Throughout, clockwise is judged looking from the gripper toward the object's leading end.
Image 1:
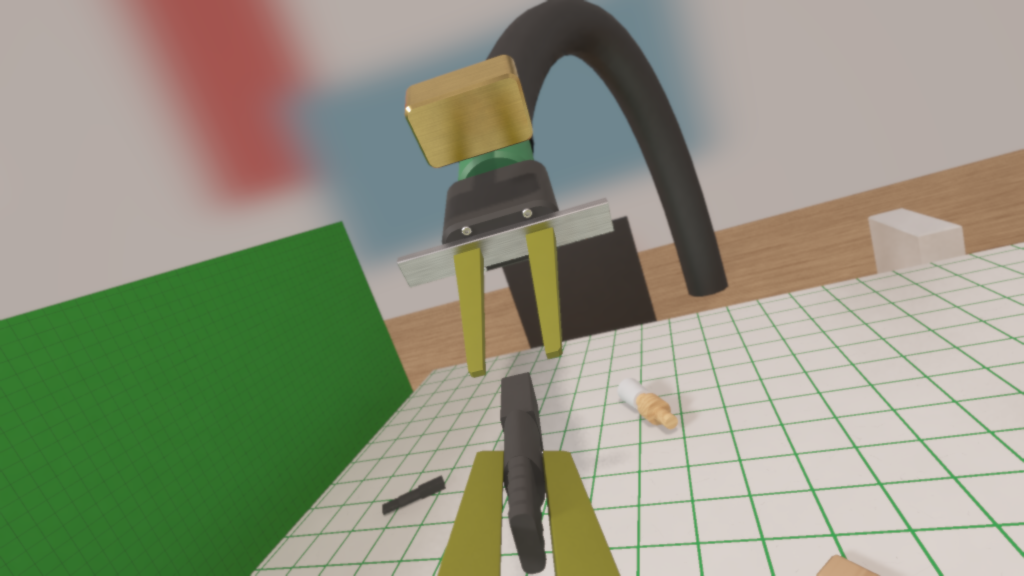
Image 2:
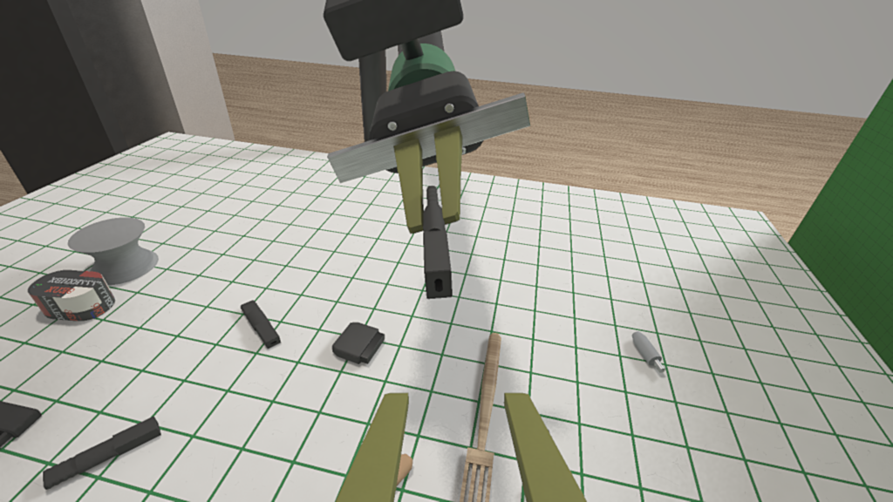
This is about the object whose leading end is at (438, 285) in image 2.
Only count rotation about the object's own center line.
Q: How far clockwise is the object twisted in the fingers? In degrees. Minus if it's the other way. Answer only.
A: -14
